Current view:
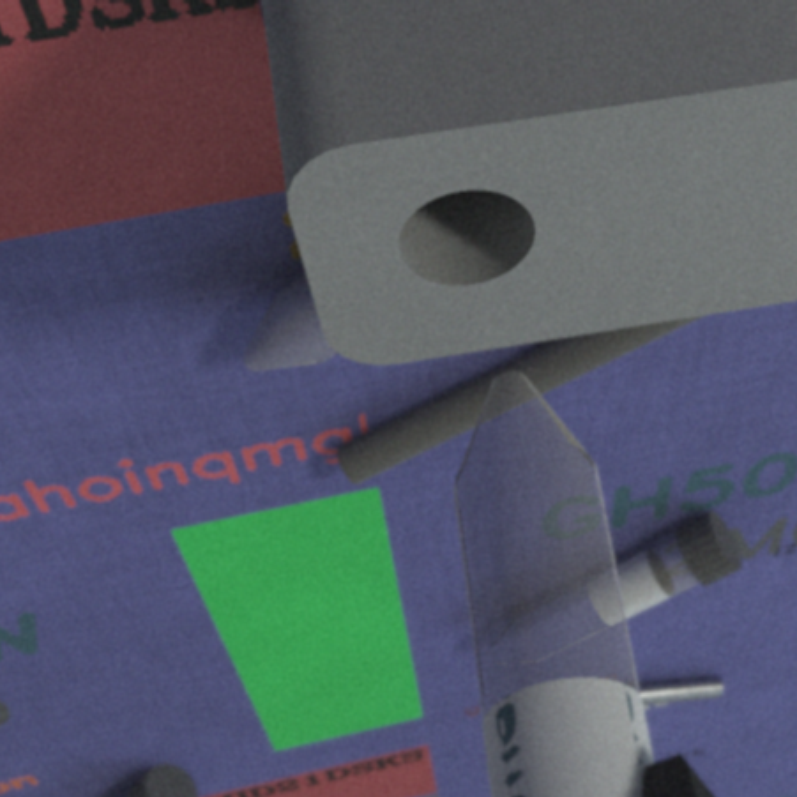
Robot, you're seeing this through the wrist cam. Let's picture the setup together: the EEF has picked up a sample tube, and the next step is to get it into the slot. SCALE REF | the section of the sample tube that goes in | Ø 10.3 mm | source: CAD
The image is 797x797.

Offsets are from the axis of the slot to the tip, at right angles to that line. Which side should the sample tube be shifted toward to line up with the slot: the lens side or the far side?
the far side
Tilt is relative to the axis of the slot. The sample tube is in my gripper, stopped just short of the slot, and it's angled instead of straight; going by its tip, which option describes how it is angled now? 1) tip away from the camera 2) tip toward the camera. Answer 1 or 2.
1
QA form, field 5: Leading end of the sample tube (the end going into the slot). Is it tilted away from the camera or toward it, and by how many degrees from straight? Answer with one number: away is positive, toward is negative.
4.6°
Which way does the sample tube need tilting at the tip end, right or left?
Left
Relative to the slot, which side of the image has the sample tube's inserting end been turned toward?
Right
